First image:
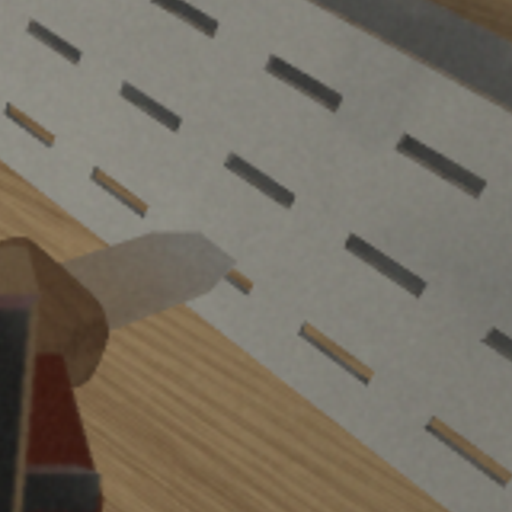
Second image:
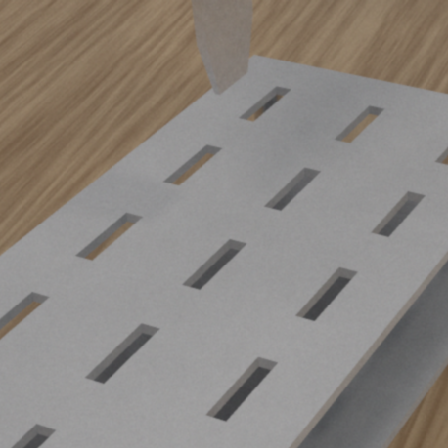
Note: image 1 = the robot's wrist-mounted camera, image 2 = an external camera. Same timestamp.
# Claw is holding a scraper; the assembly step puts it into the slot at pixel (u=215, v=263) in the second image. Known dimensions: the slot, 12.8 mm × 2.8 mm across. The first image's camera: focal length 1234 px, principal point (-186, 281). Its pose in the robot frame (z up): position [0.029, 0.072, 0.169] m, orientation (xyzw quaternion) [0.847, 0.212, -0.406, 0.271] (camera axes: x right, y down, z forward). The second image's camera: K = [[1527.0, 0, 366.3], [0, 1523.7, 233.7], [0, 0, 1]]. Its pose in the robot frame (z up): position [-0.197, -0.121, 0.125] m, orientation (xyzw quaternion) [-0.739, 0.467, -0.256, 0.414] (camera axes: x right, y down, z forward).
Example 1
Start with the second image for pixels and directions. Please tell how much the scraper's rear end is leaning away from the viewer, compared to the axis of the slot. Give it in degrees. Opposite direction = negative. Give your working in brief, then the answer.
If it were straight, the scraper would be seen about 64° from end-on
It's seen about 64° from end-on
Its rear end leans 64 - 64 = 0°
=> 0
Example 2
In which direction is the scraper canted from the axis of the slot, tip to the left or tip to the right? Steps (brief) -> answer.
Tip at (231, 83)
10 mm back along its center line: (223, 14)
If it were straight, that would be at (227, 13)
The difference has a component of 3.3 px to the left
At about 7.7 px/mm, that's 3.3 / 7.7 = 0.4 mm
Its rear end leans asin(0.4 / 10) = 2° that way, so its tip points to the right
=> right
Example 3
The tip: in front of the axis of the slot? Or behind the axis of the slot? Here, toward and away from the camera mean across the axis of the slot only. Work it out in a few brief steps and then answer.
The second image: tip at (231, 83), slot at (215, 263)
The first image: tip at (216, 248), slot at (259, 180)
Let g be the gap along the axis, d the offset away from the second image's camera, and s the offset to the right in the second image
s ≈ 3.8 mm
In the second image it looks 24.0 mm out along the axis: 0.84 g + 0.54 d - 0.01 s = 24.0
In the first image it looks 8.5 mm out along the axis: 0.62 g - 0.74 d + 0.26 s = 8.5
Solving: g = 22.8 mm, d = 9.0 mm
=> behind
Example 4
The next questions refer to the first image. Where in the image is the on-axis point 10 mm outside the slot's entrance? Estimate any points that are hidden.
(217, 196)
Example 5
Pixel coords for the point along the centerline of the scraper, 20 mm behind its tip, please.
(117, 284)
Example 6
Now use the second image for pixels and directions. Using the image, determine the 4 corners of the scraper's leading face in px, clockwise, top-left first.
(214, 93), (242, 71), (247, 72), (219, 94)
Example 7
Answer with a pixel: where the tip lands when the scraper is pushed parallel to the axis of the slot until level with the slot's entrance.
(240, 227)
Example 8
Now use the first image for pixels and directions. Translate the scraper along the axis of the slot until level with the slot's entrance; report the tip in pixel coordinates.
(314, 206)
